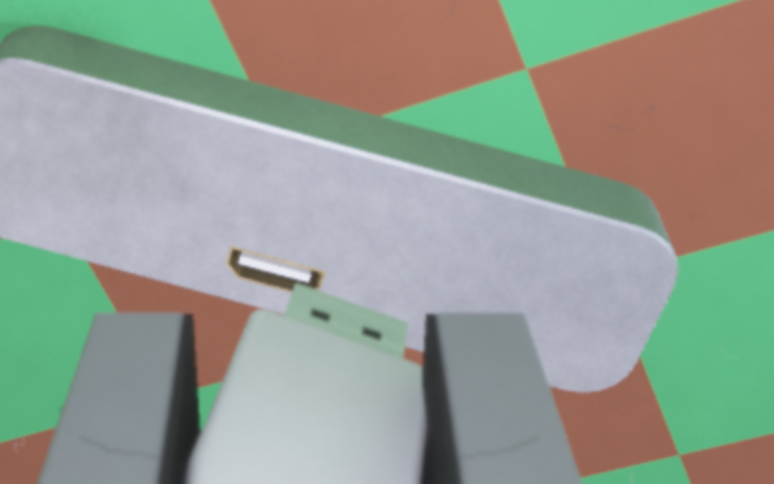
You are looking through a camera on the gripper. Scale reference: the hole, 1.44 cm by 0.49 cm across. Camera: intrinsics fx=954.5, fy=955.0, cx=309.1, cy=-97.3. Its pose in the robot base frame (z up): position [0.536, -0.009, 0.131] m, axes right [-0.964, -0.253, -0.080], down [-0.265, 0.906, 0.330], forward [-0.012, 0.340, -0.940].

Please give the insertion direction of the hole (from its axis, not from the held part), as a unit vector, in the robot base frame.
[0.00, 0.00, -1.00]
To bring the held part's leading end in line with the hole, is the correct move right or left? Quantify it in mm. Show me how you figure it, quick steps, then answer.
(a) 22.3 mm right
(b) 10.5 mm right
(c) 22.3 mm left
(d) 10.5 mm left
Tip at [347, 316], hole at [274, 272]
Gap along the axis ≈ 28.2 mm
Pushed straight in, it lands at [355, 175]
Its miss has a component of 69.7 px right
Scale that way ≈ 6.64 px/mm
Offset = 69.7 / 6.64 = 10.5 mm
Answer: d
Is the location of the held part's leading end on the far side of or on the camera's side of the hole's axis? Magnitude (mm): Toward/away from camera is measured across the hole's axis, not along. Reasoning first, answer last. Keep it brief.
Tip at [347, 316], hole at [274, 272]
Gap along the axis ≈ 28.2 mm
Pushed straight in, it lands at [355, 175]
Its miss has a component of 107.5 px towards the camera
Scale that way ≈ 5.5 px/mm
Offset = 107.5 / 5.5 = 19.5 mm
Answer: Camera's side, 19.5 mm
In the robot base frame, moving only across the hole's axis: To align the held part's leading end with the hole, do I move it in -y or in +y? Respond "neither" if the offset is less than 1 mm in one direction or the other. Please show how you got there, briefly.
Move right ≈ -10.5 mm, along [-0.99, -0.16, 0.00]
Move away from the camera ≈ 19.5 mm, along [-0.16, 0.99, 0.00]
y: -10.5 × -0.16 + 19.5 × 0.99 = 21.0 mm
Answer: +y
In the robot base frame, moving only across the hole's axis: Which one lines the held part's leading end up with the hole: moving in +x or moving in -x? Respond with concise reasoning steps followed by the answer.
Move right ≈ -10.5 mm, along [-0.99, -0.16, 0.00]
Move away from the camera ≈ 19.5 mm, along [-0.16, 0.99, 0.00]
x: -10.5 × -0.99 + 19.5 × -0.16 = 7.3 mm
Answer: +x
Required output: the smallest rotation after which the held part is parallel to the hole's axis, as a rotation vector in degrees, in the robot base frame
[-4, -9, 0]
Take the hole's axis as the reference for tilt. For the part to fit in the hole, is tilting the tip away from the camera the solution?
No
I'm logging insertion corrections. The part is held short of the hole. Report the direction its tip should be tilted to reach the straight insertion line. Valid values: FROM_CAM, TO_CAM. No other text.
TO_CAM
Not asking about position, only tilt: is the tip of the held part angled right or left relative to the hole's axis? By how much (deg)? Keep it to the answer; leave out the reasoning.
Right, 8 degrees
